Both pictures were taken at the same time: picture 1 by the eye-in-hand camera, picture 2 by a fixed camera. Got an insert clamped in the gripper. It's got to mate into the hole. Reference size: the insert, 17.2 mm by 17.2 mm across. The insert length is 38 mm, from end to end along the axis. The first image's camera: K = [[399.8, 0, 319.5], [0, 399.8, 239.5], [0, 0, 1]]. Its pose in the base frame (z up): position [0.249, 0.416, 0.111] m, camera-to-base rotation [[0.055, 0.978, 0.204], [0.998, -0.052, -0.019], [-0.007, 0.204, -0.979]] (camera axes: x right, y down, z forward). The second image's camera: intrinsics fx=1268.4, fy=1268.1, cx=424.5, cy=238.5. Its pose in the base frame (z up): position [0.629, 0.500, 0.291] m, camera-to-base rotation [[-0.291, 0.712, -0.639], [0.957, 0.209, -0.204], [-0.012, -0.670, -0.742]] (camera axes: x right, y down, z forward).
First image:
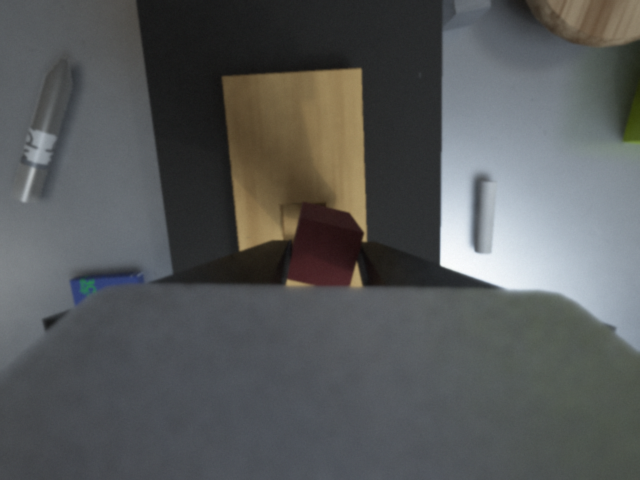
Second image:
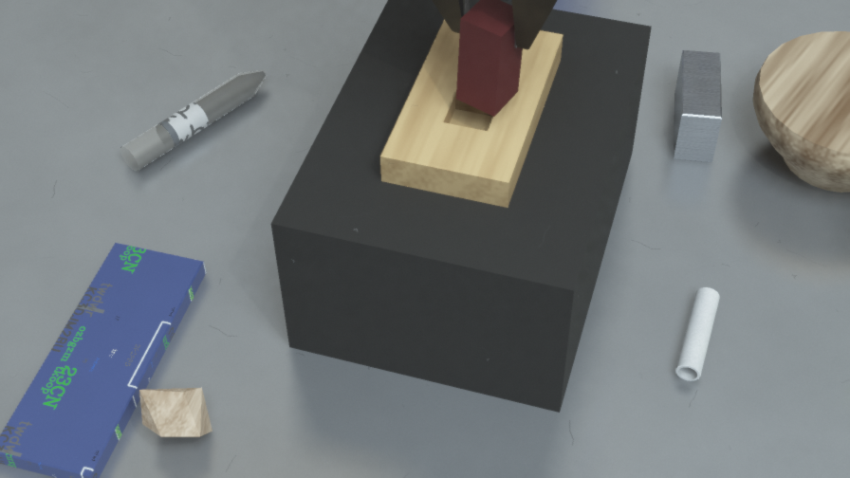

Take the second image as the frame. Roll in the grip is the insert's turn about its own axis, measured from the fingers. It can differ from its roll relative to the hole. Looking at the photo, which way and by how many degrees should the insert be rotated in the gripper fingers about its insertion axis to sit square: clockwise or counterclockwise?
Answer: counterclockwise, 13°
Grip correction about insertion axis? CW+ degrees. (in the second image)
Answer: -13°
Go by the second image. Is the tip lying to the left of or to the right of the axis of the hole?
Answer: right
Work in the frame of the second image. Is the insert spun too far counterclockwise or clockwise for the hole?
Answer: Clockwise
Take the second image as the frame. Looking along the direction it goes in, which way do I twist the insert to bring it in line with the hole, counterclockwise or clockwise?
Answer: Twist it 17° counterclockwise.
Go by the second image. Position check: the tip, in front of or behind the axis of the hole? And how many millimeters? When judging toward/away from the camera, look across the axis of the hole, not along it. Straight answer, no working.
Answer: in front, 1.4 mm
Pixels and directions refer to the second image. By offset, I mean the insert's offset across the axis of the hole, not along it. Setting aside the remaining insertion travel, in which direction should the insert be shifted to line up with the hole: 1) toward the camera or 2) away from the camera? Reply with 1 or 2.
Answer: 2
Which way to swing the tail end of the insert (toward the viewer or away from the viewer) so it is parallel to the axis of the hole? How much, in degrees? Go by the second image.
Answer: away, 1°
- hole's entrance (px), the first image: (304, 226)
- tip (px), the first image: (320, 230)
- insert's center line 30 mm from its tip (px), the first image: (323, 249)
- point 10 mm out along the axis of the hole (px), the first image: (303, 231)
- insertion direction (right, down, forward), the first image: [0.01, -0.20, 0.98]
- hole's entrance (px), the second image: (471, 111)
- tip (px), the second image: (487, 95)
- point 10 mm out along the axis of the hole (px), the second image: (471, 91)
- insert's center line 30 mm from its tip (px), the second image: (492, 33)
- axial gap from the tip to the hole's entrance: 9.6 mm
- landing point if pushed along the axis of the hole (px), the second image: (486, 113)
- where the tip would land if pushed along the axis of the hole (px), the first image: (320, 225)
